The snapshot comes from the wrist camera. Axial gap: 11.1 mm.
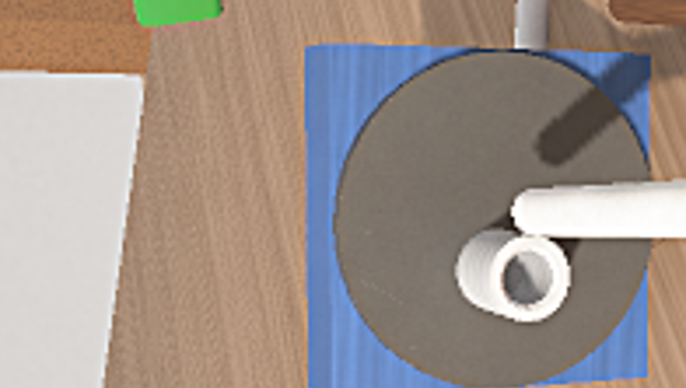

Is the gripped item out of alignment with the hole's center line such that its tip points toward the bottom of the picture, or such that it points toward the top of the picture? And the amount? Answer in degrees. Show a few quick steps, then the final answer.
Tip at (534, 212)
50 mm back along its center line: (660, 209)
If it were straight, that would be at (660, 230)
The difference has a component of 20.5 px toward the top of the picture
At about 6.39 px/mm, that's 20.5 / 6.39 = 3.2 mm
Its tail end leans asin(3.2 / 50) = 4° that way, so its tip points toward the bottom of the picture
So: Down, 4°
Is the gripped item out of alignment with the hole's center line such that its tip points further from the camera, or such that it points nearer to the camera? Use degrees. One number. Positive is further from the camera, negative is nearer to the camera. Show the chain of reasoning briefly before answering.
Tip at (534, 212)
50 mm back along its center line: (660, 209)
If it were straight, that would be at (660, 230)
The difference has a component of 3.7 px nearer to the camera
At about 5.63 px/mm, that's 3.7 / 5.63 = 0.7 mm
Its tail end leans asin(0.7 / 50) = 1° that way, so its tip points further from the camera
So: +1
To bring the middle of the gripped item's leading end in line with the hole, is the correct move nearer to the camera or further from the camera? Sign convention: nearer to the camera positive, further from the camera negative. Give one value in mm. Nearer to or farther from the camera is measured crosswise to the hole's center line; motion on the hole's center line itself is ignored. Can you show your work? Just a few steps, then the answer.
Tip at (534, 212), hole at (529, 278)
Gap along the axis ≈ 11.1 mm
Pushed straight in, it lands at (511, 208)
Its miss has a component of 31.3 px nearer to the camera
Scale that way ≈ 4.69 px/mm
Offset = 31.3 / 4.69 = 6.7 mm
So: -6.7
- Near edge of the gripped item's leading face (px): (513, 207)
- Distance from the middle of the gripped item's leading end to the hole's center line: 14.4 mm
